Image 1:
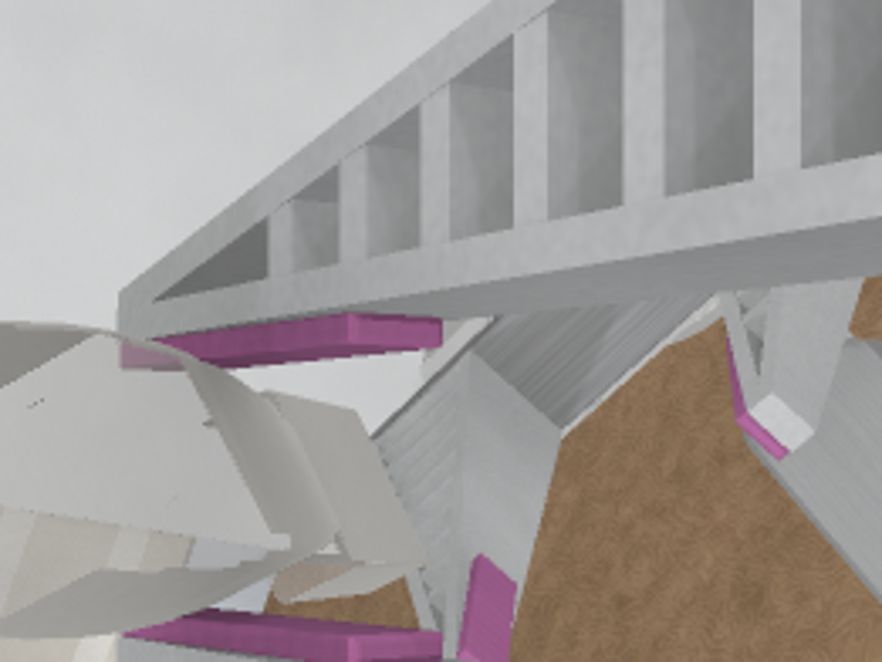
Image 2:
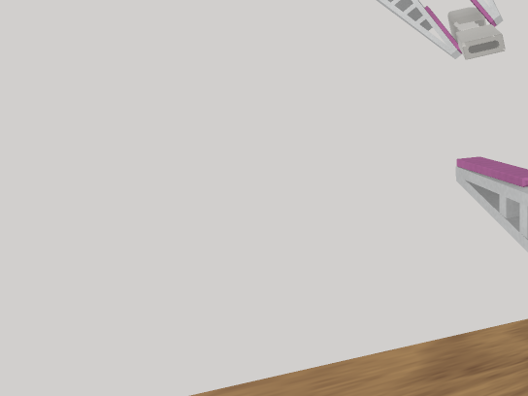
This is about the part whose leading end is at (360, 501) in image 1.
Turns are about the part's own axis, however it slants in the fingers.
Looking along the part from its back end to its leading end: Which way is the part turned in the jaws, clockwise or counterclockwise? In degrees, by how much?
27° counterclockwise
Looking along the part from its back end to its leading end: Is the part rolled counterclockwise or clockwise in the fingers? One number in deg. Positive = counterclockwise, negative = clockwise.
27
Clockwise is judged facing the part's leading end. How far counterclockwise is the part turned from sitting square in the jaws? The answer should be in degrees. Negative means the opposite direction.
-27
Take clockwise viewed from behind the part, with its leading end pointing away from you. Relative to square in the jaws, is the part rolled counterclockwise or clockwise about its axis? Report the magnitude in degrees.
27° counterclockwise
